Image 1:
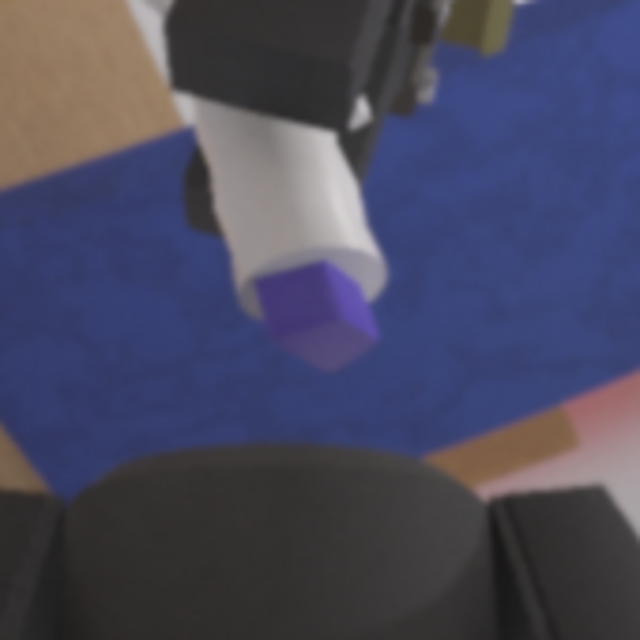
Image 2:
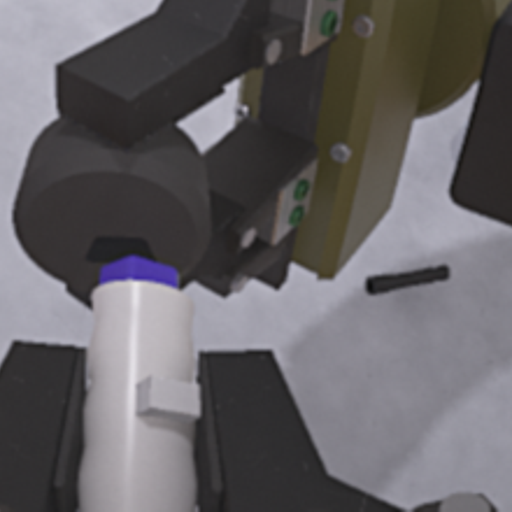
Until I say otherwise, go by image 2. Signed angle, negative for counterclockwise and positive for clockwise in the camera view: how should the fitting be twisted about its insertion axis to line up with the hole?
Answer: -28°
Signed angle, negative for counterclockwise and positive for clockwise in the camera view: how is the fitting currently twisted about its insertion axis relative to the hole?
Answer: 28°
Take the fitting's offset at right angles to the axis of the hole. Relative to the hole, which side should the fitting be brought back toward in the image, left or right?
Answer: Left
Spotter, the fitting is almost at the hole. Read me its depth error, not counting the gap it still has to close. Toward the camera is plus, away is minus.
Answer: +7 mm
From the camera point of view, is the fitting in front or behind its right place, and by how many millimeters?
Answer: In front, 7 mm
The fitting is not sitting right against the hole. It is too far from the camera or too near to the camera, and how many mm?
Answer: Too near to the camera, by 7 mm.
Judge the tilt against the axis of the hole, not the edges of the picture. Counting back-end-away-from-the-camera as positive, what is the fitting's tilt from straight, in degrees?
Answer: 14 degrees
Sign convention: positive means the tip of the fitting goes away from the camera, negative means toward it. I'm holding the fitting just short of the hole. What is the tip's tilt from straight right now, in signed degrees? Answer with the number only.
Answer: -14
